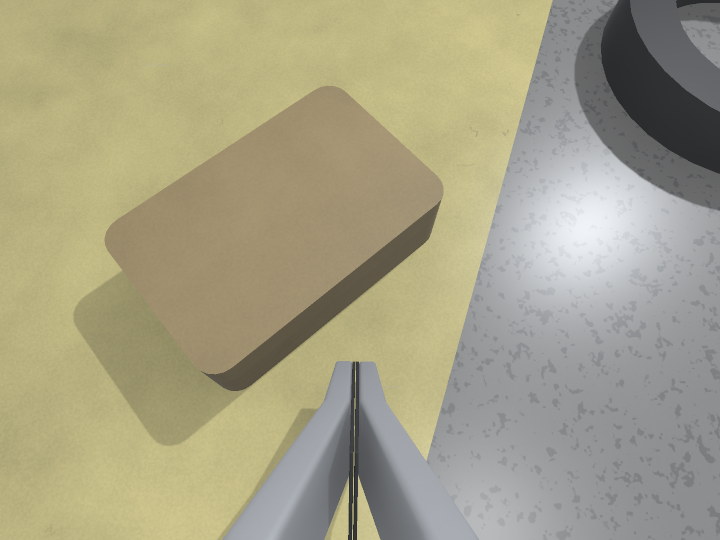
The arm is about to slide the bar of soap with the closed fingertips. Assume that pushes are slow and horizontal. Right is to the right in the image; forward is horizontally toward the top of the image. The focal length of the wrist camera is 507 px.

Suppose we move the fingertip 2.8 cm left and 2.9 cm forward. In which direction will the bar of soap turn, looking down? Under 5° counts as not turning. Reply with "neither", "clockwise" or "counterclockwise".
clockwise

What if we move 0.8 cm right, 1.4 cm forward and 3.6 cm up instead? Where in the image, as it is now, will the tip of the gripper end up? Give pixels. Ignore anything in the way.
[392, 308]

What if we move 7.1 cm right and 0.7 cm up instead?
[615, 393]
